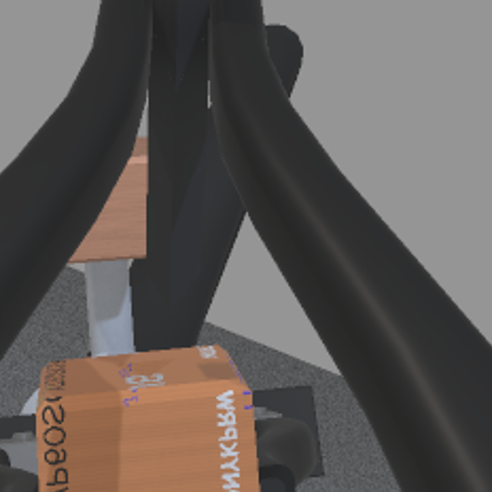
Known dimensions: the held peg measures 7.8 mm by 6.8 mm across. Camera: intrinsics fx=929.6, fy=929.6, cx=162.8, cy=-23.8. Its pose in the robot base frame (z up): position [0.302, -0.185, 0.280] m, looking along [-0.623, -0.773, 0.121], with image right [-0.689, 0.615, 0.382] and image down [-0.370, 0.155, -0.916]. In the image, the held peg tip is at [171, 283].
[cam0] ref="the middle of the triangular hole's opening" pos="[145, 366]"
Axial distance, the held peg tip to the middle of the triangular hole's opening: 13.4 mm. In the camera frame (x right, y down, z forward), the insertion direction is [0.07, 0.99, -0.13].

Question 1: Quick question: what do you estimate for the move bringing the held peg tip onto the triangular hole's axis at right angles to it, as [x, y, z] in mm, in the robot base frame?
[-2.8, -9.5, -2.2]
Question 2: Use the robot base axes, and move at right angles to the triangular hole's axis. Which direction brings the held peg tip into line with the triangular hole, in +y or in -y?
-y
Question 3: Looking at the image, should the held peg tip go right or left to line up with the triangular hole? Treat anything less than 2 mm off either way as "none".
Left
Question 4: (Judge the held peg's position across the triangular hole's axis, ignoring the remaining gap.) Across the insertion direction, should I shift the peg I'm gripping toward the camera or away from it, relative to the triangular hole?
I should shift it away from the camera.
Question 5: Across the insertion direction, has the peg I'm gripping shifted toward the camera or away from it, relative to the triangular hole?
It has shifted toward the camera.
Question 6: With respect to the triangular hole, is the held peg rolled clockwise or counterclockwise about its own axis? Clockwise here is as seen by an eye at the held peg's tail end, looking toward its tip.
Clockwise
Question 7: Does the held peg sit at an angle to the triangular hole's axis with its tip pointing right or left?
Left
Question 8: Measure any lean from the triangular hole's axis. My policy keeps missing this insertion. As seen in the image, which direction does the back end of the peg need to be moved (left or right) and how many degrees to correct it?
Left, 4 degrees
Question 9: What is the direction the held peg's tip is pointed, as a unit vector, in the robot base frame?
[-0.60, -0.22, -0.77]
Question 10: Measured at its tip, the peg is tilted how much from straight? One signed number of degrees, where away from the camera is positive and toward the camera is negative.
+35°
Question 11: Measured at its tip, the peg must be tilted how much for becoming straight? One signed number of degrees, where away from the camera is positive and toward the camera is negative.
-35°
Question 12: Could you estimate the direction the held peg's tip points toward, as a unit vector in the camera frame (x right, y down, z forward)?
[-0.02, 0.89, 0.45]
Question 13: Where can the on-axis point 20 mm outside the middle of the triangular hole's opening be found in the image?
[136, 229]
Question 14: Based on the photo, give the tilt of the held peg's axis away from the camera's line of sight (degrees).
45°
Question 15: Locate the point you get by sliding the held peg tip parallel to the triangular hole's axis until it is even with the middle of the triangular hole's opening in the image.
[178, 382]
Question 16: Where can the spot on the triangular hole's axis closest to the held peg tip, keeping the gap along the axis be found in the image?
[139, 274]
